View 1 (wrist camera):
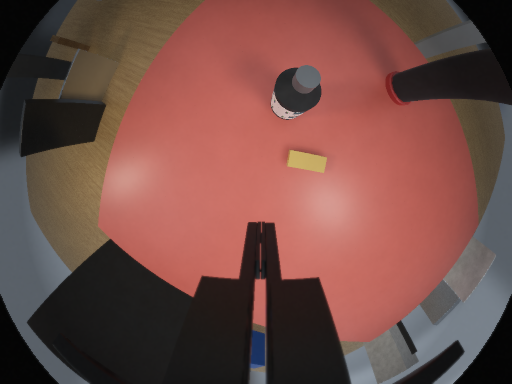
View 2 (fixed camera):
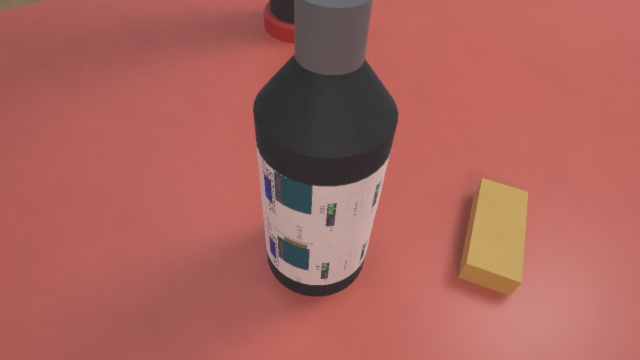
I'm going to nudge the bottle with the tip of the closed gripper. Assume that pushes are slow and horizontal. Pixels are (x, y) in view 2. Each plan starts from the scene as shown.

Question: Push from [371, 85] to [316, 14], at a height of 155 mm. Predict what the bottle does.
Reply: It starts to tip over.

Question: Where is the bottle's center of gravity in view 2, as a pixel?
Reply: [320, 181]

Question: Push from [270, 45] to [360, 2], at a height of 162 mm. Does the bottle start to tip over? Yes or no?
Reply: Yes
